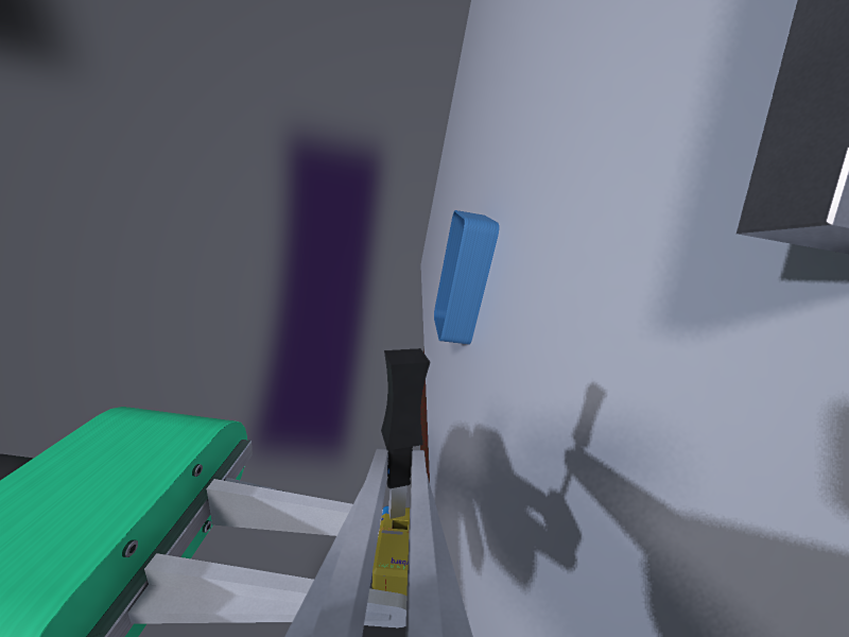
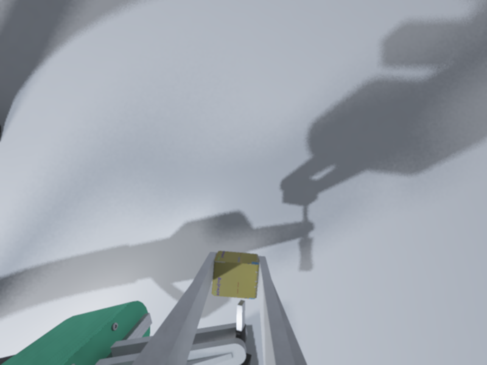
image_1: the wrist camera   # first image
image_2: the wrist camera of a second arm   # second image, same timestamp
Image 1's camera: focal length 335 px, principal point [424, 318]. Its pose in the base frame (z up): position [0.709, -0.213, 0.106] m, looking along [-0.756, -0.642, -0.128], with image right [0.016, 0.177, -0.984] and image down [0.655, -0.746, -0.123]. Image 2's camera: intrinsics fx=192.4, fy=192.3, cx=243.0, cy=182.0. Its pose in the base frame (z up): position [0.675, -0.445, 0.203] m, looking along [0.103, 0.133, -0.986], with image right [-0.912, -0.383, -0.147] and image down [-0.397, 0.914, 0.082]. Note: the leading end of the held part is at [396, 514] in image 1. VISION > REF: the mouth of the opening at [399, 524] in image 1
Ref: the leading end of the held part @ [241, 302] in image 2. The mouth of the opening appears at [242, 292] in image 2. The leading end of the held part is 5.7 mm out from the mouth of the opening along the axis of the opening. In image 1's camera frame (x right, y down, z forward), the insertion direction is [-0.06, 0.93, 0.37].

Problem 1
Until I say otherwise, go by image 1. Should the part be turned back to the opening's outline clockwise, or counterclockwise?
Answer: clockwise
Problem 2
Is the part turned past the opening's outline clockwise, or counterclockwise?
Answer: counterclockwise
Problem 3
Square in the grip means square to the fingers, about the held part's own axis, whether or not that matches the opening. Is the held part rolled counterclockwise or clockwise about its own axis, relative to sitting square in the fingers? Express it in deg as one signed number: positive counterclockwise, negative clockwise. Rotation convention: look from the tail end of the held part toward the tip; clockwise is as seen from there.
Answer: 17
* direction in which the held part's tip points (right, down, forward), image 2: [0.02, -1.00, 0.00]
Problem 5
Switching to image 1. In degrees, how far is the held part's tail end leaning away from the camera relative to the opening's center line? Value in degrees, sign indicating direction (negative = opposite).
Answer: 3
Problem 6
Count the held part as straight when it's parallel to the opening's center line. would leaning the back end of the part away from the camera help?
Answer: no
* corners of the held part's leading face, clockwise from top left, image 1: [388, 512], [403, 509], [404, 516], [390, 519]
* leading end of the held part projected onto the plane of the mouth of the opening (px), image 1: [396, 524]
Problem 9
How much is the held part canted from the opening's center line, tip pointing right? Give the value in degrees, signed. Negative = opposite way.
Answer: -1
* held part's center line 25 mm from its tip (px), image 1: [399, 463]
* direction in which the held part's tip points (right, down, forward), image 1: [-0.07, 0.95, 0.32]
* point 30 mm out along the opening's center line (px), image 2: [238, 339]
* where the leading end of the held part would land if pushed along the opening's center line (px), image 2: [242, 293]
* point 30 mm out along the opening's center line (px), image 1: [402, 467]
